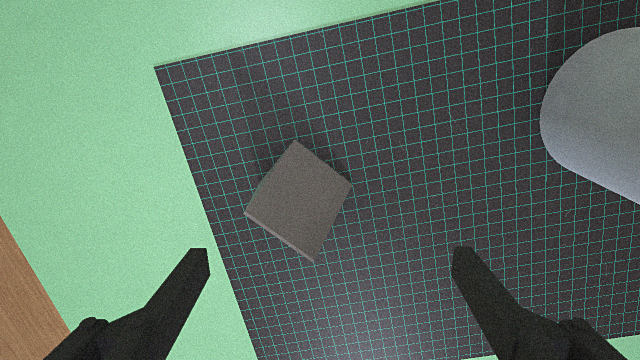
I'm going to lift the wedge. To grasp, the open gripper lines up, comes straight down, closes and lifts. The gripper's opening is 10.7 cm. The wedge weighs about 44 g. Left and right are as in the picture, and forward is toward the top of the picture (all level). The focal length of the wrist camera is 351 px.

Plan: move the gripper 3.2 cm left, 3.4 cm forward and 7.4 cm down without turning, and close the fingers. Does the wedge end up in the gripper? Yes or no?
No
